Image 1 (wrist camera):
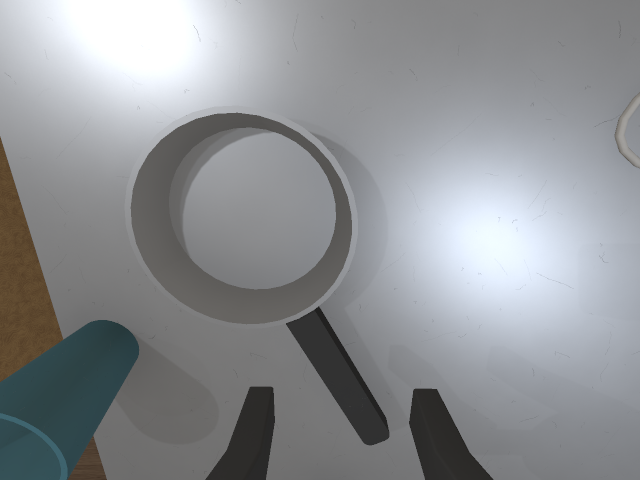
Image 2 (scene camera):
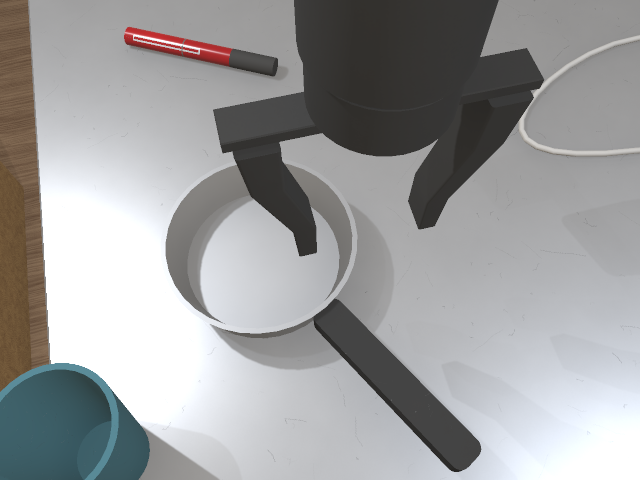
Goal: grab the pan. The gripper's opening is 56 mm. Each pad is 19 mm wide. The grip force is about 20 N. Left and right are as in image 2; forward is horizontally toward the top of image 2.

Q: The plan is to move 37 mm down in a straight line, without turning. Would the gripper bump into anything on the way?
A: No
